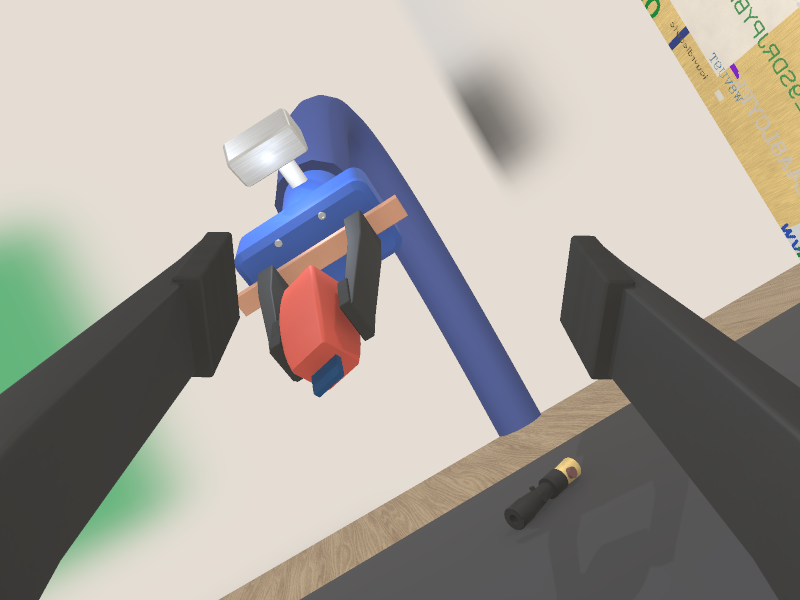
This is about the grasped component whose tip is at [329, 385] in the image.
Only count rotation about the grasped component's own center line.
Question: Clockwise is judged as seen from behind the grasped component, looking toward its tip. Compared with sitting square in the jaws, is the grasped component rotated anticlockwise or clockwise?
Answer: clockwise
